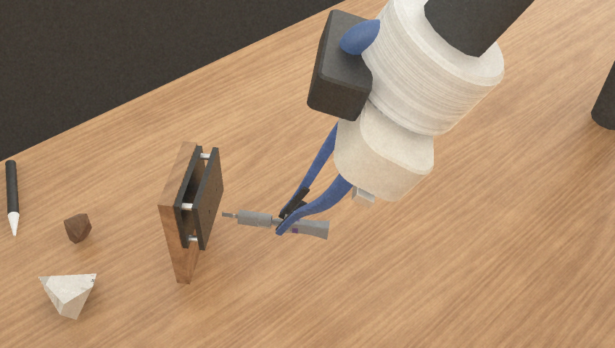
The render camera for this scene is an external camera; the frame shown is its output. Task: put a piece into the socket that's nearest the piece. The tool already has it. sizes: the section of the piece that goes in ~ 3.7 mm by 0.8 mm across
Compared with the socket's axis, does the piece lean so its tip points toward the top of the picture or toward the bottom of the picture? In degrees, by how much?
up, 2 degrees

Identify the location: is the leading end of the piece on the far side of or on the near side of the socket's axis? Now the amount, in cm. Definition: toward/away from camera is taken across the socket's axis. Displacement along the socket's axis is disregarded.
Unclear from this view: somewhere between 0.9 cm to the near side and 0.5 cm to the far side. A closer look or another angle would help.

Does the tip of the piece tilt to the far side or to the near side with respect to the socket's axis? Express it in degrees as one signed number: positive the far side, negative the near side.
-3

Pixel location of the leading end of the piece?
(221, 214)

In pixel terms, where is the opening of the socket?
(209, 211)

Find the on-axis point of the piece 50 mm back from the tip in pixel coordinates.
(288, 224)

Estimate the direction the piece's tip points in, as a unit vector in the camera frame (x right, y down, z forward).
[-0.99, -0.15, 0.03]

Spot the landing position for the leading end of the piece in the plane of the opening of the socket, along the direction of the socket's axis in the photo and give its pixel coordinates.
(209, 212)

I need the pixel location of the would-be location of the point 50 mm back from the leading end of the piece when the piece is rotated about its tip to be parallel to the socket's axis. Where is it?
(288, 221)
